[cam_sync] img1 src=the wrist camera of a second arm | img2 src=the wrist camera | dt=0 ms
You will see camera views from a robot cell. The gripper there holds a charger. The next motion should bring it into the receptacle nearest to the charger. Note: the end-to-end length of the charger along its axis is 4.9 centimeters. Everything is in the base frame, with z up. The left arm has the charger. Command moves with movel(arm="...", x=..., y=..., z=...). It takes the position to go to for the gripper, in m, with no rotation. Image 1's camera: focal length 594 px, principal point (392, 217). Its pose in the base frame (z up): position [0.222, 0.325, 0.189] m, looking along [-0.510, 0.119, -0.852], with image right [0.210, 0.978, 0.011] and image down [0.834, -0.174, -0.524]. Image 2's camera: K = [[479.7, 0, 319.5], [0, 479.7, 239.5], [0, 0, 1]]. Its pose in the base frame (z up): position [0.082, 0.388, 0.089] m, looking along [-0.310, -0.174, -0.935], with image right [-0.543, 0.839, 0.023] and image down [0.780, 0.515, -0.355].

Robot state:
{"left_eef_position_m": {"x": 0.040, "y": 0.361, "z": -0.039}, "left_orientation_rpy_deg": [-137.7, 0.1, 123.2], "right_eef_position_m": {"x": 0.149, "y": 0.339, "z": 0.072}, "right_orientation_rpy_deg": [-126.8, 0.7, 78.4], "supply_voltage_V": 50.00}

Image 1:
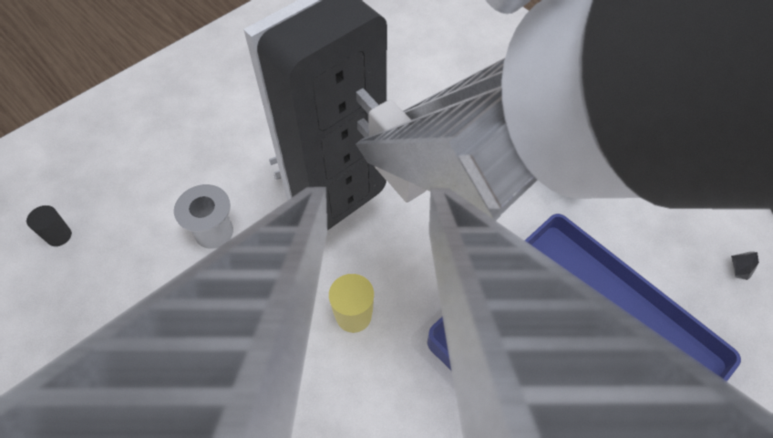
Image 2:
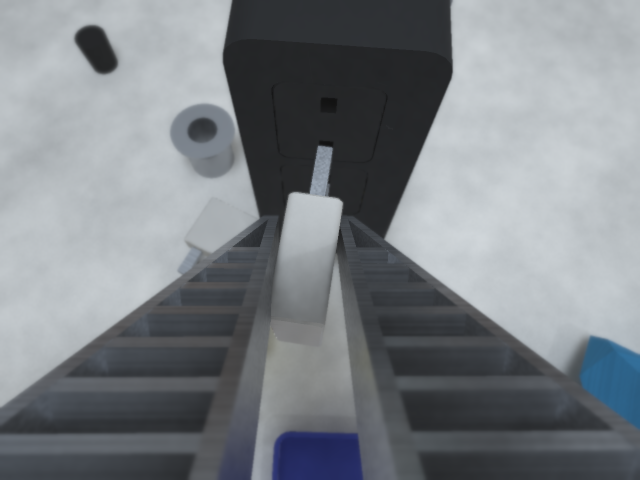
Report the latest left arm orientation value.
[-137.7, 0.1, 123.2]

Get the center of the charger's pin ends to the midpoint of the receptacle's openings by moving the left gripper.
movel(arm="left", x=0.027, y=0.354, z=-0.039)
